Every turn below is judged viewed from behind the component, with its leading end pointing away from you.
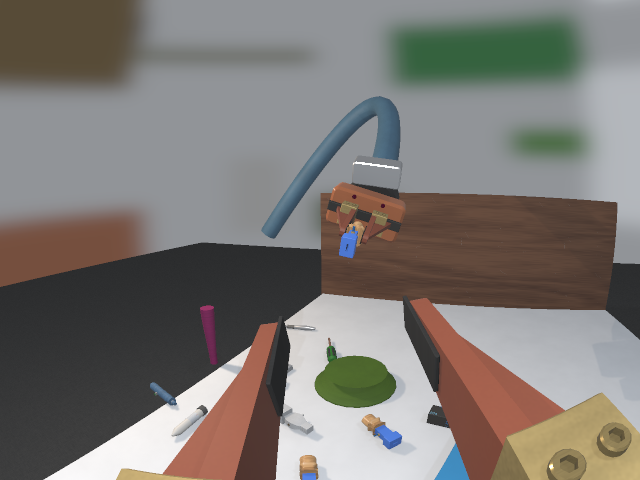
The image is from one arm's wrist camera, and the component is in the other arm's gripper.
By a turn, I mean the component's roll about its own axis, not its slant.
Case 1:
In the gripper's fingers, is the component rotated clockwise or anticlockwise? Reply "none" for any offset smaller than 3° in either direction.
clockwise
